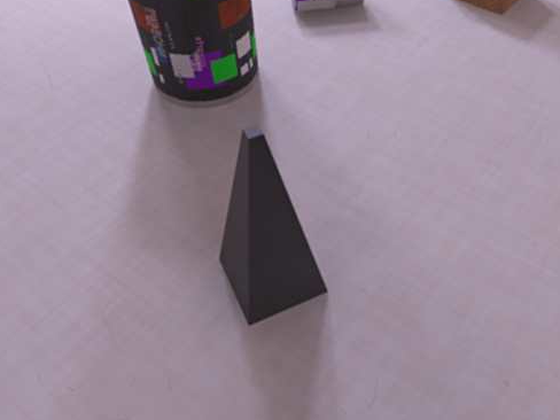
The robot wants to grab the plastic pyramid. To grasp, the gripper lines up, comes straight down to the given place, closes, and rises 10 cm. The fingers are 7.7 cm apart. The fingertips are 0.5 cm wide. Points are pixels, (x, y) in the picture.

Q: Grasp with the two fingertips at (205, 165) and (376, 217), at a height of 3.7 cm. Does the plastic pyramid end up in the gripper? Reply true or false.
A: false
